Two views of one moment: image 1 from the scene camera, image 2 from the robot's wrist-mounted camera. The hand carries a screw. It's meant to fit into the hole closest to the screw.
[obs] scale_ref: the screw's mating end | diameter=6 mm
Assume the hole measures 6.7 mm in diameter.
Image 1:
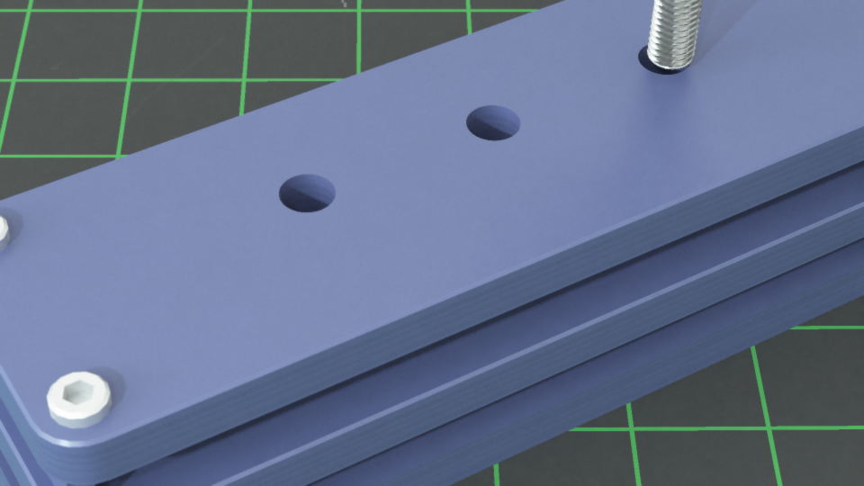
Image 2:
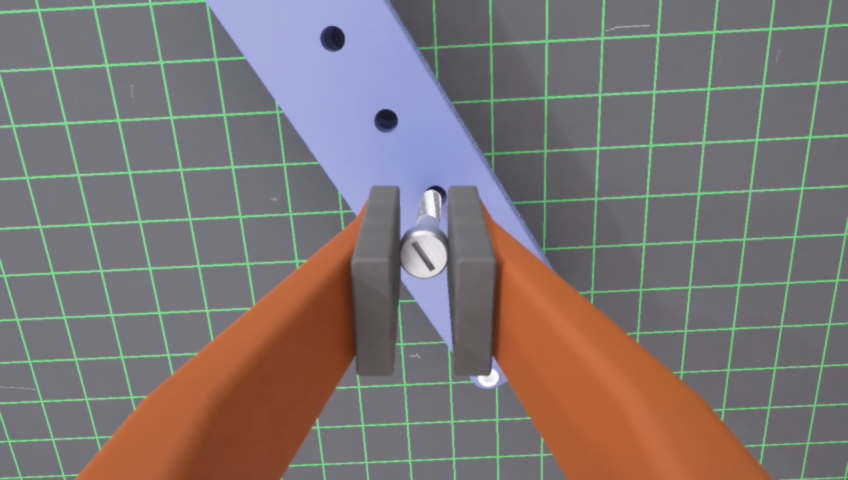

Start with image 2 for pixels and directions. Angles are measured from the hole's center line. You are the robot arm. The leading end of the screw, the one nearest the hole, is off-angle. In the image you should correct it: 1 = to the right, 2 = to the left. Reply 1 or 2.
2
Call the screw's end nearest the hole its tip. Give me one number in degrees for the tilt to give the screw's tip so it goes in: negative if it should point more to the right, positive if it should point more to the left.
+2.9°
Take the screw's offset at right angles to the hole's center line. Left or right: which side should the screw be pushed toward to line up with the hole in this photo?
right
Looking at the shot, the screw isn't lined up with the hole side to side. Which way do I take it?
Right
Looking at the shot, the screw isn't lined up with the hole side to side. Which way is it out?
Left
